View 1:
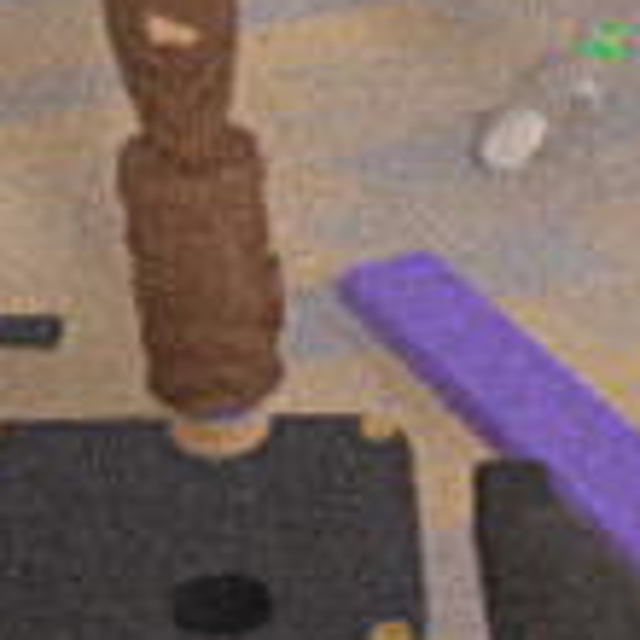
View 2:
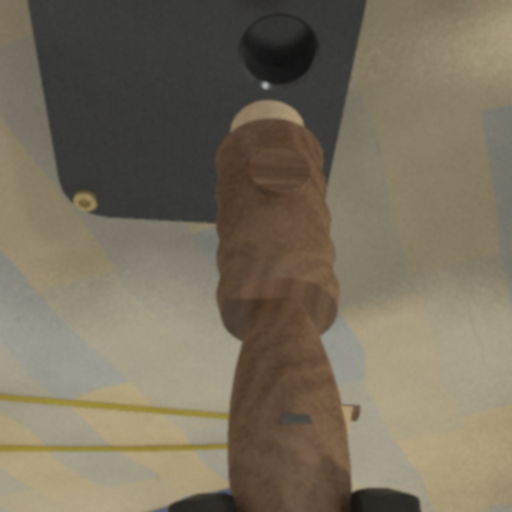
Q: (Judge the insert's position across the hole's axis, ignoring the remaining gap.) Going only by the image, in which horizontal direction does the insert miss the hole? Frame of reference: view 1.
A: Rightward
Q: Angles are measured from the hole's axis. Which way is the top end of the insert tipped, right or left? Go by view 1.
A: It's tipped left.
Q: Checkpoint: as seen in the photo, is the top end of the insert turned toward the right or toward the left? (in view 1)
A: left
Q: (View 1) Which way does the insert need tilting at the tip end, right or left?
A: Left
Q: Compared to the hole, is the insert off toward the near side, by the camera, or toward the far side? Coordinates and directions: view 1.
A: Toward the far side, 2.9 mm.
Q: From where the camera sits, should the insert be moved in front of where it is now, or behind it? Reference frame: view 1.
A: in front
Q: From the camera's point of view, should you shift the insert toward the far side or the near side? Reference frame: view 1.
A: The near side
